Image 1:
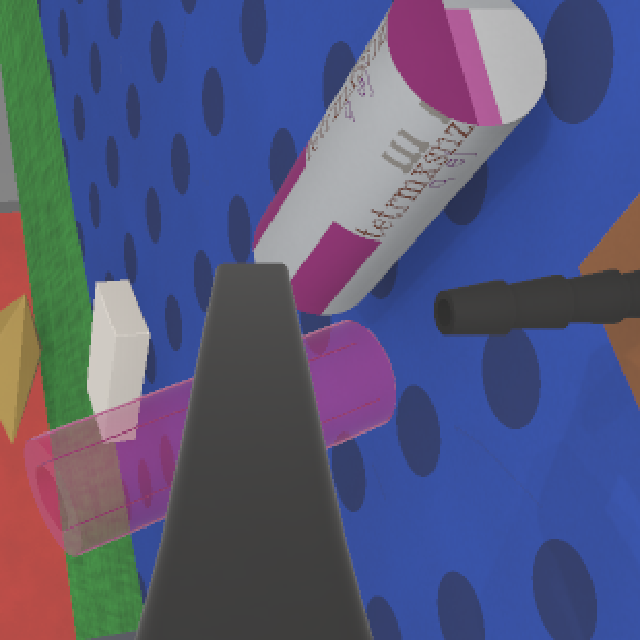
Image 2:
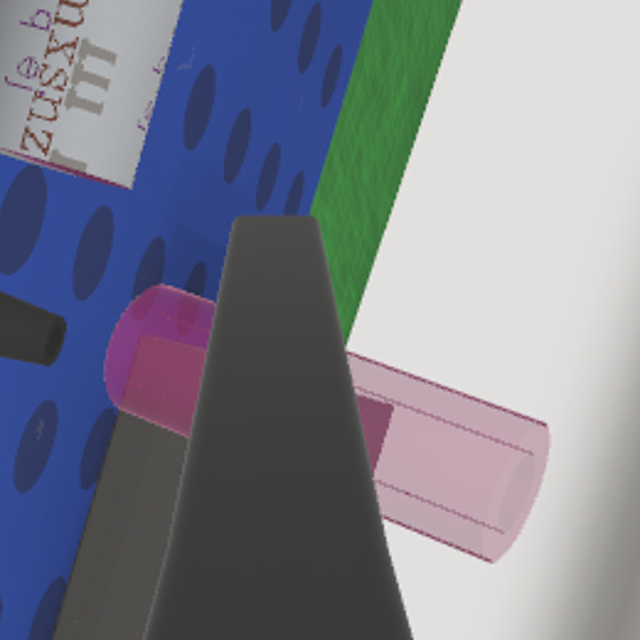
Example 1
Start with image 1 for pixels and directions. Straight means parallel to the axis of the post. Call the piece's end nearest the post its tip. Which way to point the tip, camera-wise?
Toward the camera.
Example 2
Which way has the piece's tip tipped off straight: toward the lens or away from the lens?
Away from the lens, by 7.7°.
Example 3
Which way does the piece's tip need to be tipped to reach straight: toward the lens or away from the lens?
Toward the lens, by 7.7°.
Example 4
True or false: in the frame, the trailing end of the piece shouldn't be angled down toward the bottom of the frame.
True
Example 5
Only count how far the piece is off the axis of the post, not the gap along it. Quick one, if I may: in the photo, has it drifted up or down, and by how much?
Down, 5 mm
